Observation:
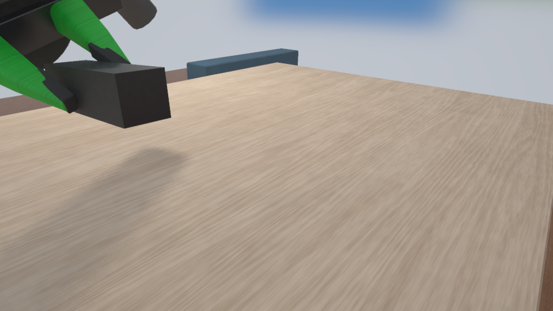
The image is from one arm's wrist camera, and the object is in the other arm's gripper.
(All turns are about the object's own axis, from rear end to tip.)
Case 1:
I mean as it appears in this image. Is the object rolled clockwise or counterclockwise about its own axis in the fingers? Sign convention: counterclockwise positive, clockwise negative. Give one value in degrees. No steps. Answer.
-21

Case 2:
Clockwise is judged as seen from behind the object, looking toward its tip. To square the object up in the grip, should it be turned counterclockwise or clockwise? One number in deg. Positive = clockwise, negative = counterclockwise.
21
